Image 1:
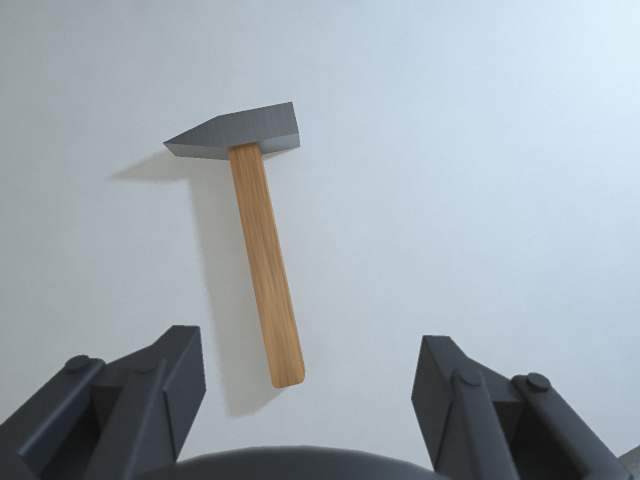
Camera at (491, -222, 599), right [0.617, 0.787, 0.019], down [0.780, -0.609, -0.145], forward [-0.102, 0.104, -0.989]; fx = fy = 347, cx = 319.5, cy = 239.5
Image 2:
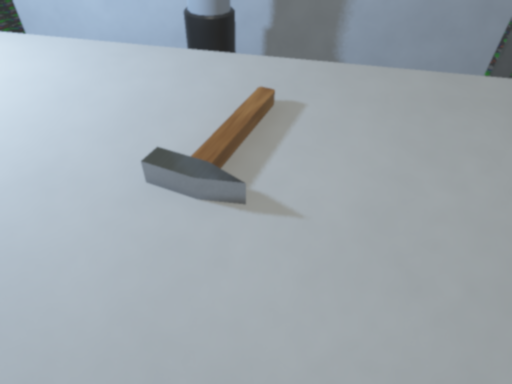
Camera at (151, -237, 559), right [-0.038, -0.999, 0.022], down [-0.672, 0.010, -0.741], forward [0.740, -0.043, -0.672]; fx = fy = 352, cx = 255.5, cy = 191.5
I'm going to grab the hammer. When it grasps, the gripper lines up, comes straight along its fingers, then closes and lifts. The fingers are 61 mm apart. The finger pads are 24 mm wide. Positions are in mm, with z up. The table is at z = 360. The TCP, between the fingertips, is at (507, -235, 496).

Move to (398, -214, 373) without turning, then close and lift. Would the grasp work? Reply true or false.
true

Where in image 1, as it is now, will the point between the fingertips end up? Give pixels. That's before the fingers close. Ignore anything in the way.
(238, 175)

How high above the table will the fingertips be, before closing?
13 mm
